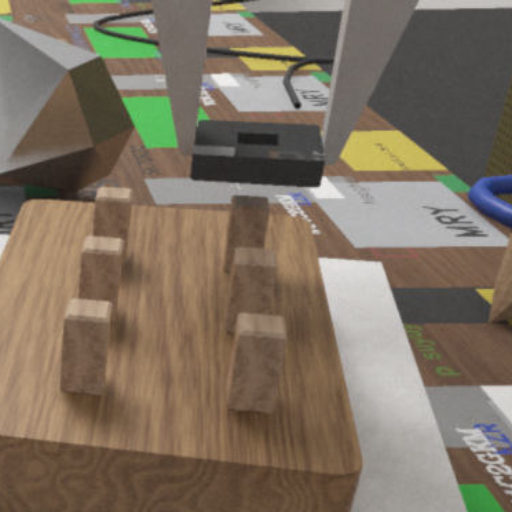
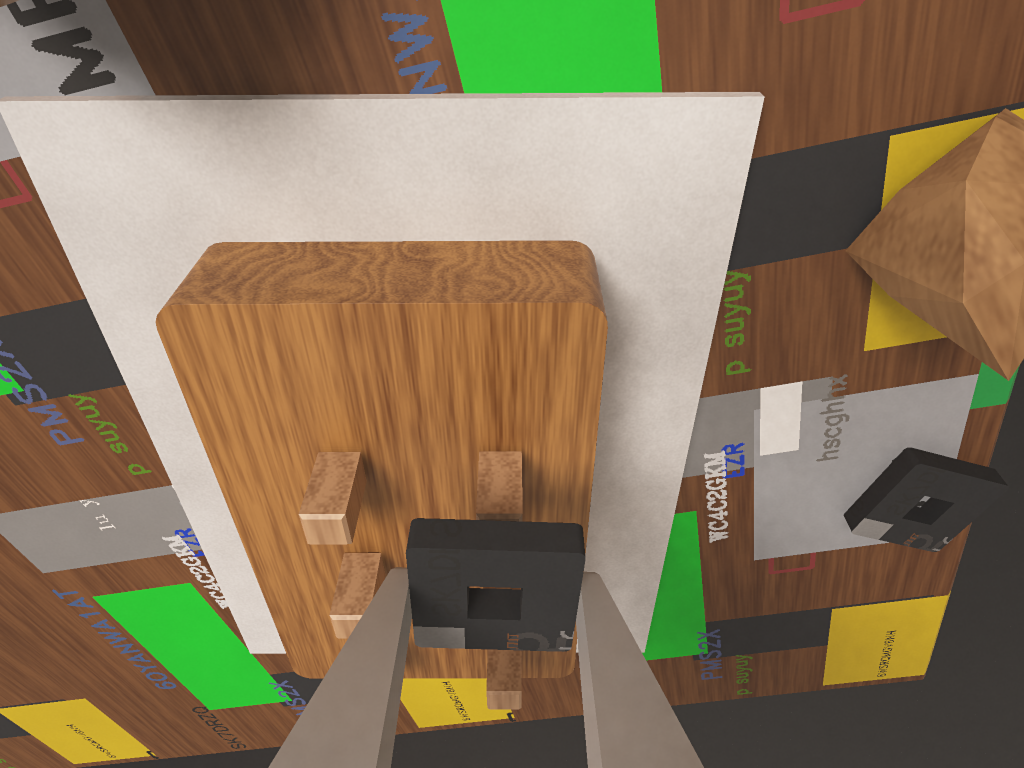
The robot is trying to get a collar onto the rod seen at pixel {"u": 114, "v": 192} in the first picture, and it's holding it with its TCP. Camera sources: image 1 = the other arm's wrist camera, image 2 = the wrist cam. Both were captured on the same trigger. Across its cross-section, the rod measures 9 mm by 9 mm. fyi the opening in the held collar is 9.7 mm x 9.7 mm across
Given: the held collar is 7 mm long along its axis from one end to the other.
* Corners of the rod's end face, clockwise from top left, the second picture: (302, 519), (341, 519), (347, 544), (309, 544)
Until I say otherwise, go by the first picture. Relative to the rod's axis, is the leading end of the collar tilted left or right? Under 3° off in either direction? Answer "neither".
neither
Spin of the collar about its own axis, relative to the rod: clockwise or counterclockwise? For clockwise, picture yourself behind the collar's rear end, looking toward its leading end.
Clockwise
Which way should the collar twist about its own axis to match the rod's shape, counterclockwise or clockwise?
Counterclockwise
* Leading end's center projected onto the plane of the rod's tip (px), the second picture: (496, 532)
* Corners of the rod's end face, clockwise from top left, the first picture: (101, 186), (130, 188), (128, 198), (98, 196)
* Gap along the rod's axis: 9.4 mm
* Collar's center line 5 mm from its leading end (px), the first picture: (257, 145)
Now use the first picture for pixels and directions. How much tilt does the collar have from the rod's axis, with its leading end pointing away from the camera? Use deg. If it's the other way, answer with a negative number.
-1
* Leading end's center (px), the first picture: (254, 165)
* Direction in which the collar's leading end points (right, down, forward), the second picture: [0.01, -0.62, 0.79]
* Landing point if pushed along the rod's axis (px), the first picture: (248, 201)
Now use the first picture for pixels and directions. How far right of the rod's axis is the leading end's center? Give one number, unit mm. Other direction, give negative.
33.5
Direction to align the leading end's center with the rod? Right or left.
Left
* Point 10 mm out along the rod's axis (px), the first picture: (117, 155)
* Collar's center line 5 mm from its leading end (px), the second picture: (494, 596)
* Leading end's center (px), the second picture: (495, 572)
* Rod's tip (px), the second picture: (325, 532)
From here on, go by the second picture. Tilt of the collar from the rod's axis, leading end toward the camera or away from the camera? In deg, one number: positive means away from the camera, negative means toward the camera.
0
